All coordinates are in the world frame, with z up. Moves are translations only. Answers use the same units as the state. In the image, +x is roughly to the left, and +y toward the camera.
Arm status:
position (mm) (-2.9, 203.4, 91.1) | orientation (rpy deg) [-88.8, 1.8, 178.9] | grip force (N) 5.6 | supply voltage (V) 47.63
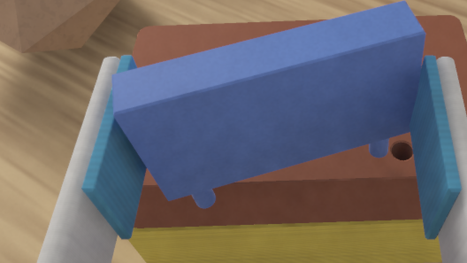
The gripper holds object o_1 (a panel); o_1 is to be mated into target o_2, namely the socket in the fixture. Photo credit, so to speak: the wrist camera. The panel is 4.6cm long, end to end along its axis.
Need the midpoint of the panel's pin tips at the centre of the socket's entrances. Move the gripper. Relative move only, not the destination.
(-6.2, -7.9, -2.4)
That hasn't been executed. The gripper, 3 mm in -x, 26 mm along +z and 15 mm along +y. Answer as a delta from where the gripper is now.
(-3.0, 15.0, 26.0)
